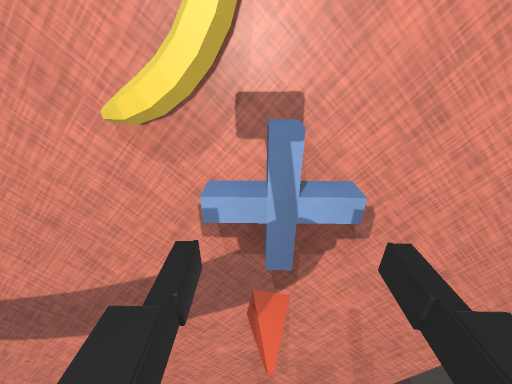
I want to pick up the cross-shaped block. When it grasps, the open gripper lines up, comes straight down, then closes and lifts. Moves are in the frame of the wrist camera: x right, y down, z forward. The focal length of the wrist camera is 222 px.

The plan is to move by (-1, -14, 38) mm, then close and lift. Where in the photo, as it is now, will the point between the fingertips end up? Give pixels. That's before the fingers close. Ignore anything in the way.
(280, 217)

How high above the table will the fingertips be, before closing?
33 mm

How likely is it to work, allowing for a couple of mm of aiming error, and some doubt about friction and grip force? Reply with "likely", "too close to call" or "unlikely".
unlikely
